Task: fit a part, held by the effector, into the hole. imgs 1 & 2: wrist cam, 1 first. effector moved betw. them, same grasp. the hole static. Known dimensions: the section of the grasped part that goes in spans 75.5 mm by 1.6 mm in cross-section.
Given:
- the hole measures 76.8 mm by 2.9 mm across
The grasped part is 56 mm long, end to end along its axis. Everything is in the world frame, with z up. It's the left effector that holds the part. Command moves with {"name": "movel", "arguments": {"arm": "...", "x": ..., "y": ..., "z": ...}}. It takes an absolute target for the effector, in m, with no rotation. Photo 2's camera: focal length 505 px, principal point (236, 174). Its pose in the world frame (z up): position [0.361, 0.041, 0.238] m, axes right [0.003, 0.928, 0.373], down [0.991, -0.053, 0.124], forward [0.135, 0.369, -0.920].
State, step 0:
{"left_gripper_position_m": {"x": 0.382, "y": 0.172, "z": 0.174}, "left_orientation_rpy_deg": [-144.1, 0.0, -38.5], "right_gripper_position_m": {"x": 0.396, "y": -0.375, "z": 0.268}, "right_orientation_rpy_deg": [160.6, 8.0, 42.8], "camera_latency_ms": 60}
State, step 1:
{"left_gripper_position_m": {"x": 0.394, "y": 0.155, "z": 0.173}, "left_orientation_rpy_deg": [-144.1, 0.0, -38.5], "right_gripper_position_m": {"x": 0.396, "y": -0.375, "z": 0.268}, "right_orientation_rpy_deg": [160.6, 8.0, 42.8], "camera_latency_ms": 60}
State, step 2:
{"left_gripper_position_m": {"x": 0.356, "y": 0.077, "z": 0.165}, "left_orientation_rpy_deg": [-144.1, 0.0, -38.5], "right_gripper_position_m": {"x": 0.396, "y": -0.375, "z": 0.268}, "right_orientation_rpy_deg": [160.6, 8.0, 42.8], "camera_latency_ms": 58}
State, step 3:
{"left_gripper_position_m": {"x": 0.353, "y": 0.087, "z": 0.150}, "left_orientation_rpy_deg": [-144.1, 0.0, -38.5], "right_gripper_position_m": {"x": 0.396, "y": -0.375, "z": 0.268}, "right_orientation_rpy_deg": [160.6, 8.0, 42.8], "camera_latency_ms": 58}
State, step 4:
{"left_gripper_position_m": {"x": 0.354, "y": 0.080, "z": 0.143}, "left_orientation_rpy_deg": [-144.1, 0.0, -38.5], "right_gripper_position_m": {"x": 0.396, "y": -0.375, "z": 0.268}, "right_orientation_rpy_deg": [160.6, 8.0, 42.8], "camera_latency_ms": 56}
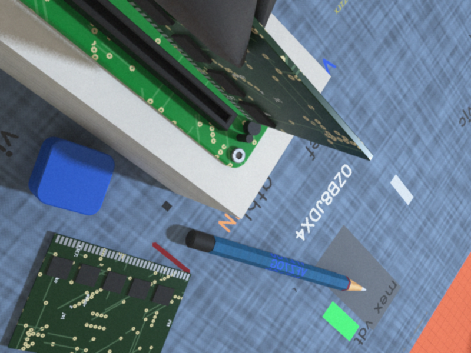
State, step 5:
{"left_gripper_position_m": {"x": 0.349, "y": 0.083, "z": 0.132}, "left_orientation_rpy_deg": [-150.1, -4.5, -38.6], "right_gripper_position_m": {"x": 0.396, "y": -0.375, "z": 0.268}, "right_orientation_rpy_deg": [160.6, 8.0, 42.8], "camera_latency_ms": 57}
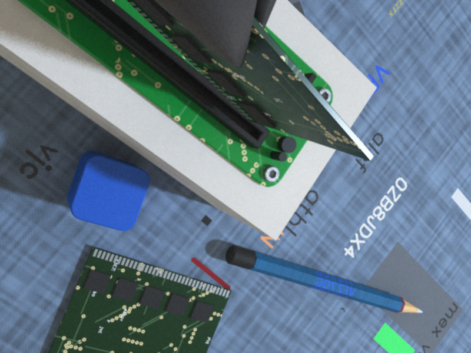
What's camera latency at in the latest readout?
57 ms
